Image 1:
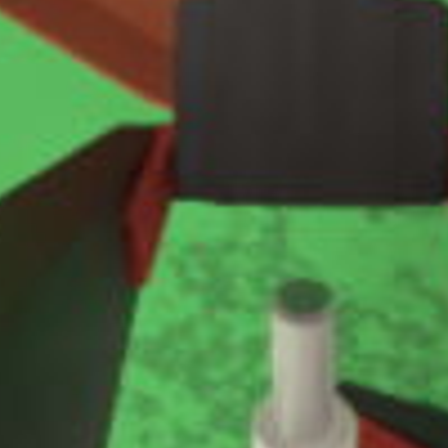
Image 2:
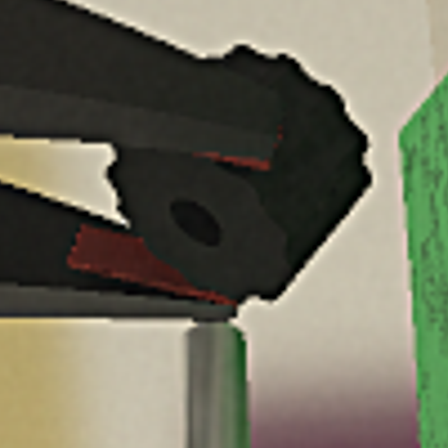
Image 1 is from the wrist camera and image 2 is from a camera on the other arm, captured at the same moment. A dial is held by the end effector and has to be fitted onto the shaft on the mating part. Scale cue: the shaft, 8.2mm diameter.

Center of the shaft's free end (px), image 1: (303, 296)
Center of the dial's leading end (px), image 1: (312, 199)
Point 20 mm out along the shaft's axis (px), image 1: (303, 167)
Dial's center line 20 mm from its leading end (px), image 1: (315, 15)
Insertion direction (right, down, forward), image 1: [-0.04, 0.81, 0.59]
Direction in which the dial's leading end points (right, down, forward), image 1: [-0.01, 1.00, 0.00]
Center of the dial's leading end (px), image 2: (196, 222)
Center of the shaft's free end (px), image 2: (212, 332)
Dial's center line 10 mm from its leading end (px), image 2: (237, 178)
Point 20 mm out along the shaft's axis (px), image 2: (207, 209)
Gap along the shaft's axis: 16.9 mm
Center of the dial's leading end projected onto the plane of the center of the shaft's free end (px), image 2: (199, 329)
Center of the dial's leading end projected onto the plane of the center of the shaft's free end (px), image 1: (311, 307)
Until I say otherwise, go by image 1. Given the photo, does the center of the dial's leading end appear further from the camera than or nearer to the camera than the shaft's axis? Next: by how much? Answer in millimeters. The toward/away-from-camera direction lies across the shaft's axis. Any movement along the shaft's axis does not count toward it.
Nearer, 1.7 mm
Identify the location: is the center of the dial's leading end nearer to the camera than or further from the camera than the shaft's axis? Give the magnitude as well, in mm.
Nearer, 1.7 mm
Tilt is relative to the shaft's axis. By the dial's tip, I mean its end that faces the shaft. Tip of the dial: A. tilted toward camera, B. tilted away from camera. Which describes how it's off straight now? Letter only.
A
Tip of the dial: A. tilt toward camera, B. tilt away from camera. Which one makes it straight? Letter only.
B
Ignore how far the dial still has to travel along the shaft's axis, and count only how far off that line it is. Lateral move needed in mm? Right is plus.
-1.0 mm
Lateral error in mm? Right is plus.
1.0 mm
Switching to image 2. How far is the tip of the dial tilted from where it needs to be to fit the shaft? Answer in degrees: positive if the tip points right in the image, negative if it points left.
-36°
